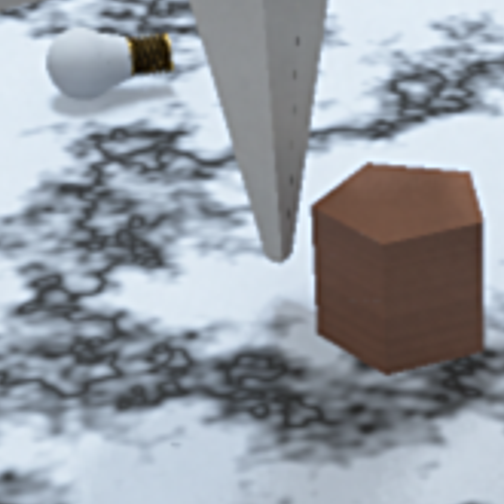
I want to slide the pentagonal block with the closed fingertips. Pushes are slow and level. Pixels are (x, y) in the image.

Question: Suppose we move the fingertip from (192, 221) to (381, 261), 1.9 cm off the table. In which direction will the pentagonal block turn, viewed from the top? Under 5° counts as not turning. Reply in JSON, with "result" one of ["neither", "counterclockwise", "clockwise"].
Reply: {"result": "neither"}
